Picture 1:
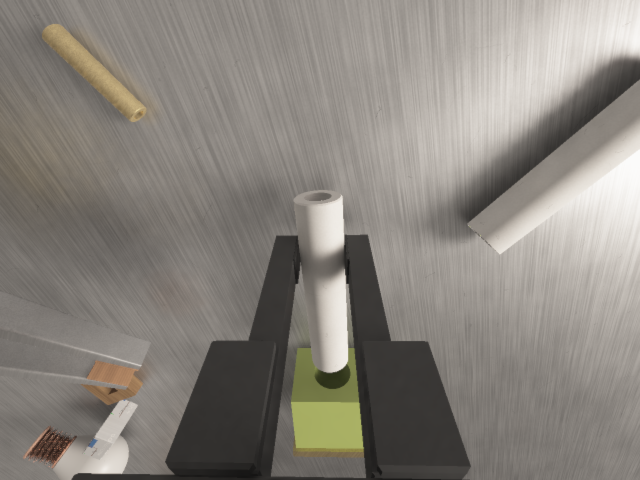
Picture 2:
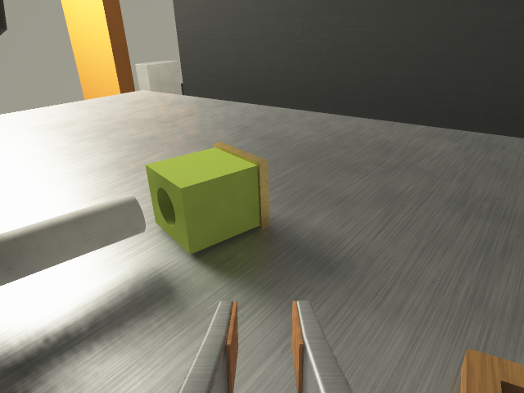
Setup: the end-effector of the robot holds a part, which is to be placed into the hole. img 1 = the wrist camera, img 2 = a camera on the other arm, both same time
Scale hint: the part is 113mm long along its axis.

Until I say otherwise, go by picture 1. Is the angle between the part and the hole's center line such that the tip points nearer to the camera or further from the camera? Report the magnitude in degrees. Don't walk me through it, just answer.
0 degrees
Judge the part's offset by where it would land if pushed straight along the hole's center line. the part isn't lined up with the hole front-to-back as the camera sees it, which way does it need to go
back, away from the camera
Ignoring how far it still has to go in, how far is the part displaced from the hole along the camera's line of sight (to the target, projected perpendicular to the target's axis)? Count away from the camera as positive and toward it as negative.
-3.0 mm
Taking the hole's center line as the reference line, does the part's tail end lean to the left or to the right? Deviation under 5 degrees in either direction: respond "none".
none
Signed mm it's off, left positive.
1.4 mm
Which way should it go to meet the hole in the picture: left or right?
Right
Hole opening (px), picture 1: (332, 372)
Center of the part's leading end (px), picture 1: (330, 356)
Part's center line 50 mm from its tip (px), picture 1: (325, 297)
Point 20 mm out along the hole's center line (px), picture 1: (332, 352)
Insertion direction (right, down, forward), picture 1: [0.02, 0.90, 0.44]
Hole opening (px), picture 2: (166, 207)
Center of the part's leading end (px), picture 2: (136, 213)
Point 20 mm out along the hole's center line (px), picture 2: (135, 217)
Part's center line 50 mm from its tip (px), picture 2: (44, 244)
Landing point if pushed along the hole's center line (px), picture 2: (166, 203)
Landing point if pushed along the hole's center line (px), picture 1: (330, 375)
